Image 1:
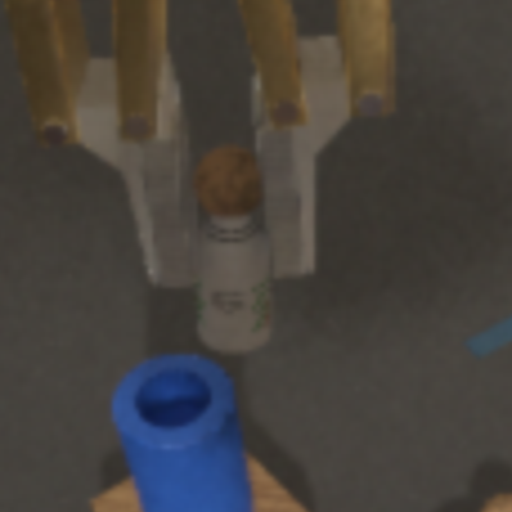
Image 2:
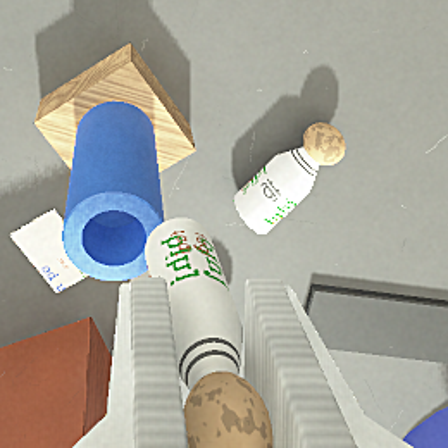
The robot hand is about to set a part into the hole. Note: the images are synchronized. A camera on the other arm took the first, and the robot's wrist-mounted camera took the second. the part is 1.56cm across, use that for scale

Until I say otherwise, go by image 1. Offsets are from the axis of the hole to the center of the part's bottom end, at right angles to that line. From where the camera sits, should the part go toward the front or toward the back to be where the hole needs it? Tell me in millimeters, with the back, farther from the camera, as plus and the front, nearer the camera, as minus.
-5.9 mm
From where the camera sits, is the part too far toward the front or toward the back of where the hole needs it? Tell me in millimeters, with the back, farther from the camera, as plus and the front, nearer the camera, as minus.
+5.9 mm
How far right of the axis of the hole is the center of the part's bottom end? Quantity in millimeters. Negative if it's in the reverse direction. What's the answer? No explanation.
+15.9
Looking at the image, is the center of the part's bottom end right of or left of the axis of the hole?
right
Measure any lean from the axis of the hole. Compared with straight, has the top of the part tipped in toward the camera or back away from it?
It has tipped 4 degrees back away from the camera.
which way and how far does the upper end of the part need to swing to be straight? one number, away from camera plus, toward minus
-4°
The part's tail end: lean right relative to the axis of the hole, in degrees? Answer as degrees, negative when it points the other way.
+5
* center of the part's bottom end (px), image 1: (234, 329)
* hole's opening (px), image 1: (172, 398)
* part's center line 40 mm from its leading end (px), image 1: (229, 176)
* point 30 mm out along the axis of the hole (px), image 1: (150, 302)
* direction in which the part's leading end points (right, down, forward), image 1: [-0.01, 0.83, 0.56]
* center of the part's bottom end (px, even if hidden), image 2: (178, 247)
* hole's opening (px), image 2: (114, 238)
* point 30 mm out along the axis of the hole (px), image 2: (112, 358)
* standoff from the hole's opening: 11.3 mm
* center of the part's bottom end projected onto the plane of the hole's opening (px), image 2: (173, 211)
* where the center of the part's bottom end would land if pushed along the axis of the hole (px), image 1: (240, 364)
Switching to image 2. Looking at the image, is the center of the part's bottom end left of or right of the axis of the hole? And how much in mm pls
right, 15.4 mm
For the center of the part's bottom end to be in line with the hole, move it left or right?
left
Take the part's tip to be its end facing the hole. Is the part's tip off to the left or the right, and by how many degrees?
The left, 5°
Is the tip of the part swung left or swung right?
It's swung left.
